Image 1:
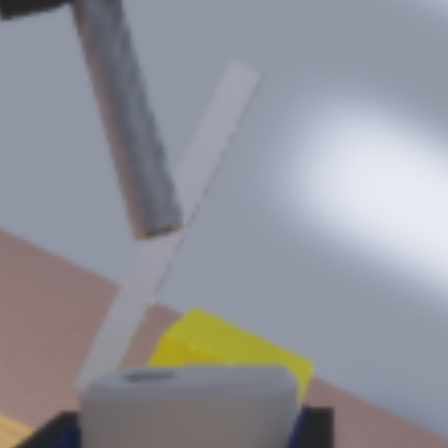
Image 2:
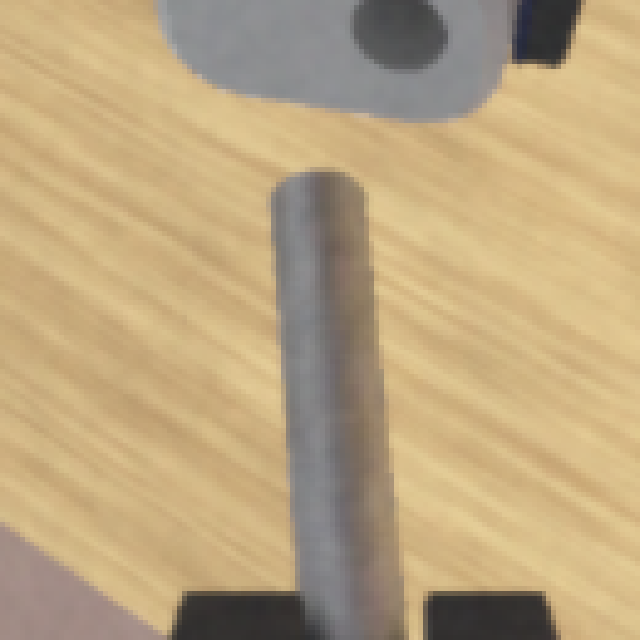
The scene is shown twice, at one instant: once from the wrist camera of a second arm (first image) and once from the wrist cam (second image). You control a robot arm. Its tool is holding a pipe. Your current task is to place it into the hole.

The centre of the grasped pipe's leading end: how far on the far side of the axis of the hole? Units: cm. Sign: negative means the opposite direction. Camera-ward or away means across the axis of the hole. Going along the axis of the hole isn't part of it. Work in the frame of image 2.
+0.1

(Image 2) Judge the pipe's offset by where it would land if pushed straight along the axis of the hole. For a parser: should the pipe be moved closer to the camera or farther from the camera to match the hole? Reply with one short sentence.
It should be moved closer to the camera.

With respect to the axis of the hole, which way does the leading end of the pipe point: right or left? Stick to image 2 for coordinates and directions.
Left

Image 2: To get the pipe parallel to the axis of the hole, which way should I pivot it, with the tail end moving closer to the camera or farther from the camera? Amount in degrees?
7 deg closer

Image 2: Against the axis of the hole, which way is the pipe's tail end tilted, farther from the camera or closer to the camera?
Farther
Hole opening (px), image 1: (147, 376)
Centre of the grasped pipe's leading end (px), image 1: (160, 231)
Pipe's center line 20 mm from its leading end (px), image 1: (124, 105)
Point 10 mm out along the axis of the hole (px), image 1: (146, 307)
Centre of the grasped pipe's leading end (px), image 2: (317, 200)
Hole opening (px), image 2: (399, 31)
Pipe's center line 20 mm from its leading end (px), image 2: (336, 423)
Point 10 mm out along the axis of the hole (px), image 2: (373, 109)
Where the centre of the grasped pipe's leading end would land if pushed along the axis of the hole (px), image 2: (375, 31)
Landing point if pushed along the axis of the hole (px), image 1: (162, 375)

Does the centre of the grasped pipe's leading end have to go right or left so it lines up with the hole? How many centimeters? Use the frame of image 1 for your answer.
0.2 cm left

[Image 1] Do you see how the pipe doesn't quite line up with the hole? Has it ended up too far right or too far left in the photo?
It's ended up too far right.
